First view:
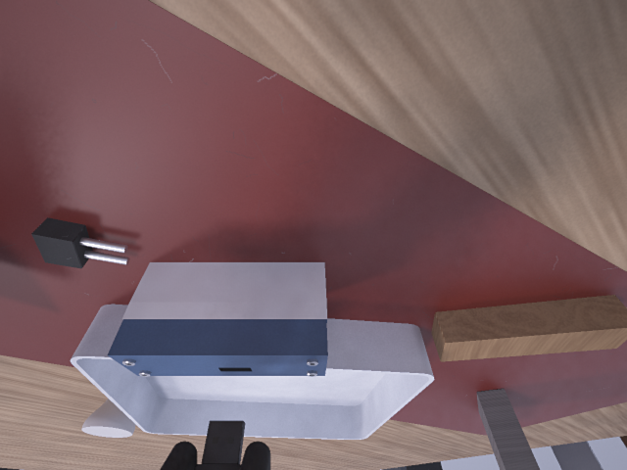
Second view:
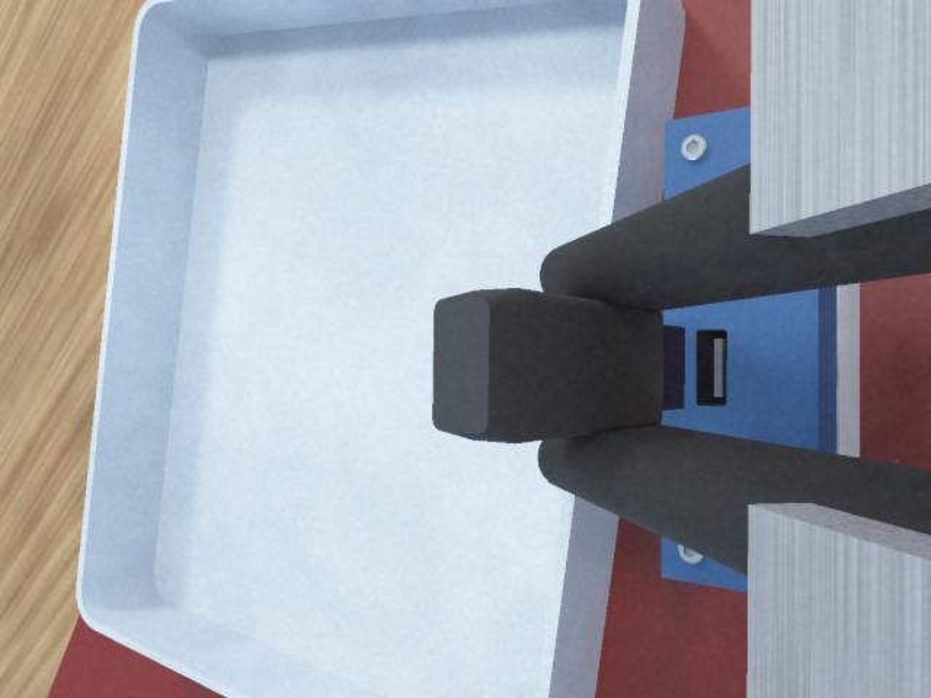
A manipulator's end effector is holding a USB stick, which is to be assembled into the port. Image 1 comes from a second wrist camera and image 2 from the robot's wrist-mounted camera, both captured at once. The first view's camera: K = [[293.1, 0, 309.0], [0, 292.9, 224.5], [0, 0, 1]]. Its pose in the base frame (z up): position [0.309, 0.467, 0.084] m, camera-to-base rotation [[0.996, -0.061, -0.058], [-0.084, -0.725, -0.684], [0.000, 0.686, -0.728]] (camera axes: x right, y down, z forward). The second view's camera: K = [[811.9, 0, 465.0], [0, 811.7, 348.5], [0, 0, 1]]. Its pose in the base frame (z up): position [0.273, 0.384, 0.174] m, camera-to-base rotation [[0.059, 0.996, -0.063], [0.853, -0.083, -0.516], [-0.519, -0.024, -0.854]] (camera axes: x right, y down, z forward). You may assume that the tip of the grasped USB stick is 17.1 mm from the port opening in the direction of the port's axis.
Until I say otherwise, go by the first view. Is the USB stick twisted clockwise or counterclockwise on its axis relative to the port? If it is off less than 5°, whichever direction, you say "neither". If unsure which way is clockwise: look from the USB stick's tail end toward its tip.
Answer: neither
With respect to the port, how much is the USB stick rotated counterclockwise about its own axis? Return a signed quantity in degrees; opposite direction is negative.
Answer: 0
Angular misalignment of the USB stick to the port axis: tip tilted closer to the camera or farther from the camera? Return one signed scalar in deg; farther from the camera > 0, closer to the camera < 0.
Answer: 0
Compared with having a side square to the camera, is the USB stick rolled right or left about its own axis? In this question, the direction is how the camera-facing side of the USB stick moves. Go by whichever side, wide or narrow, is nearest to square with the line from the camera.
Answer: Left
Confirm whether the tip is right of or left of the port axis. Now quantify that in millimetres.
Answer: 0 mm
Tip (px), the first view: (227, 421)
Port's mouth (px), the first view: (235, 369)
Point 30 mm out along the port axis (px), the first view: (219, 468)
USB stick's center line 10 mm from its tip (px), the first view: (222, 457)
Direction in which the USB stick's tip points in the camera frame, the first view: [0.00, -0.74, 0.67]
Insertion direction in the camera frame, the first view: [0.00, -0.74, 0.67]
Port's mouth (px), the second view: (711, 367)
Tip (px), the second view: (670, 367)
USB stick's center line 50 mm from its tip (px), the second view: (476, 365)
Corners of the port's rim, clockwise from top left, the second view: (696, 329), (727, 328), (726, 406), (695, 405)
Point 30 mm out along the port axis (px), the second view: (635, 366)
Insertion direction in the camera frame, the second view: [0.58, 0.02, 0.81]
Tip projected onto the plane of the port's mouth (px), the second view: (710, 368)
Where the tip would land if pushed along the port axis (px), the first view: (235, 369)
